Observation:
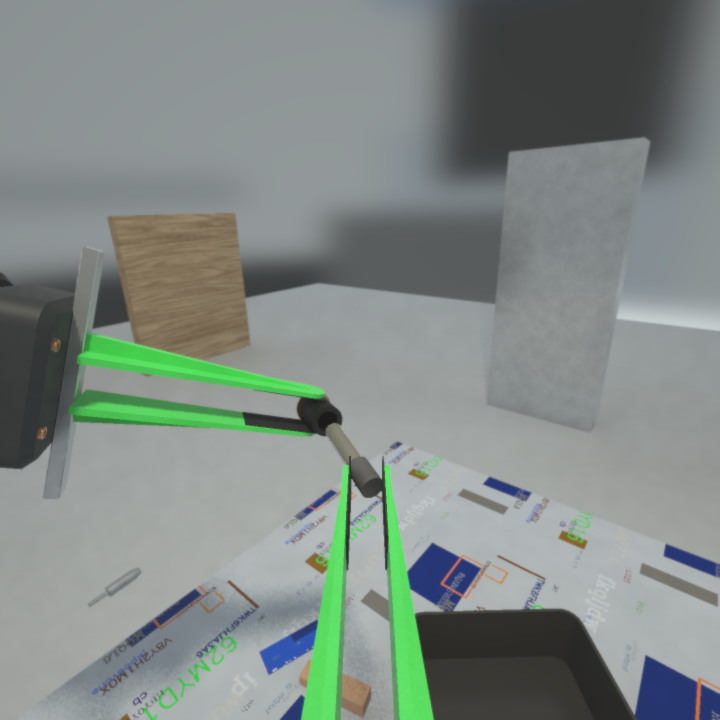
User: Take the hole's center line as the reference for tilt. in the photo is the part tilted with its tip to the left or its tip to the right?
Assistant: left
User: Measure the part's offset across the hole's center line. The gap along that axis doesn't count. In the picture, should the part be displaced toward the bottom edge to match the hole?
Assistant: No
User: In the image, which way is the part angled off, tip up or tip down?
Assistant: Tip up
